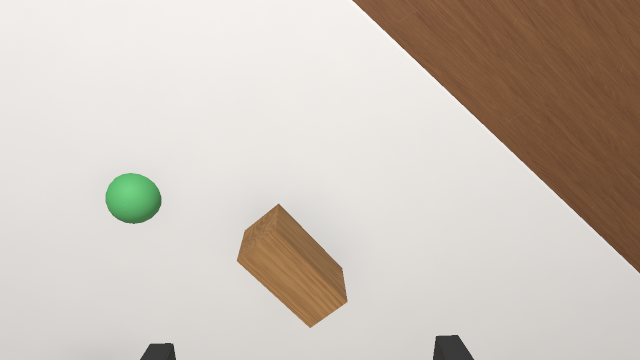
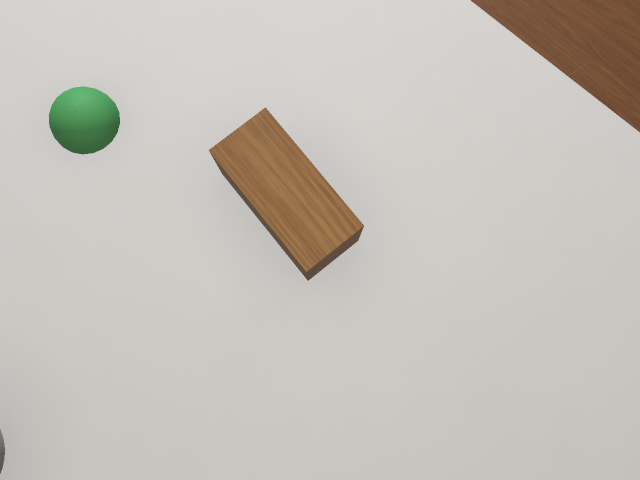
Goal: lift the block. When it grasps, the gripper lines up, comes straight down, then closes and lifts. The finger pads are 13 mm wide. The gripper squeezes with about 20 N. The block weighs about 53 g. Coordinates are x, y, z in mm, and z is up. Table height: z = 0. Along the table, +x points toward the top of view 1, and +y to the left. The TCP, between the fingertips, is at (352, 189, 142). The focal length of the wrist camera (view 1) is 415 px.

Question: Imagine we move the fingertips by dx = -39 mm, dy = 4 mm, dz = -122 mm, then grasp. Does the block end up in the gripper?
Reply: Yes

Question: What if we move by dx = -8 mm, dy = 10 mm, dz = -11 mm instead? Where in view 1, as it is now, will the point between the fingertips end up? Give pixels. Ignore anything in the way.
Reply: (281, 349)
